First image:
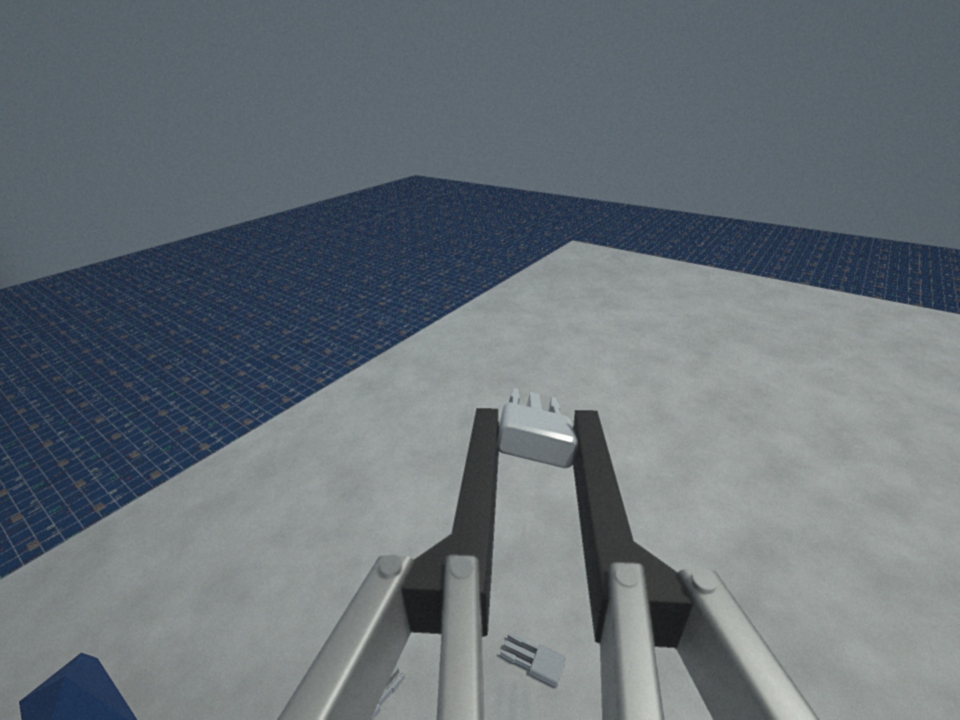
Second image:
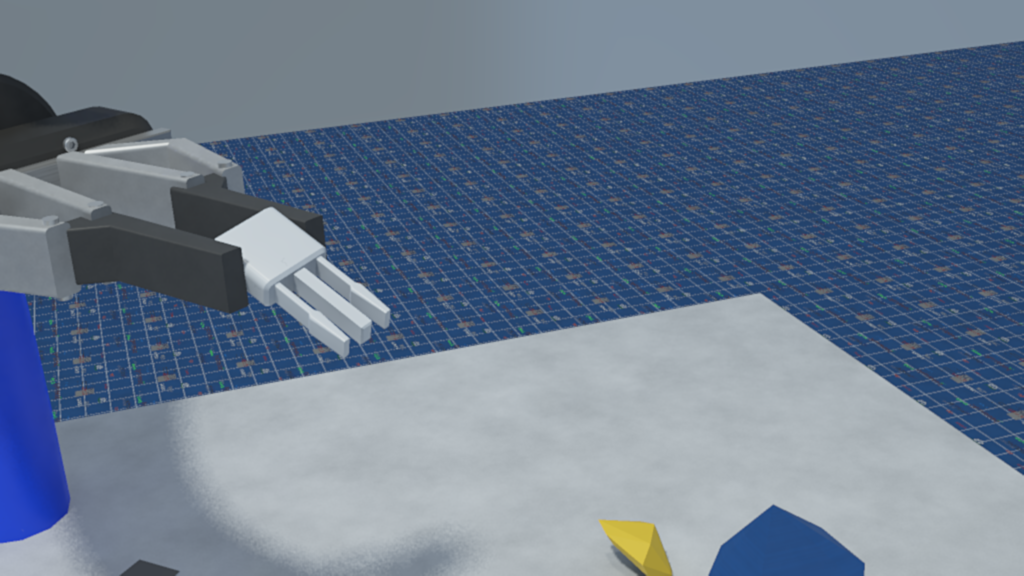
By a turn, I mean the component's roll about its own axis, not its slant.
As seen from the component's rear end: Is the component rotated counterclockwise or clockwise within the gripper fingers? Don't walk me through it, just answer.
Clockwise
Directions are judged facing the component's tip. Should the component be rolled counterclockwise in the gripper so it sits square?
No
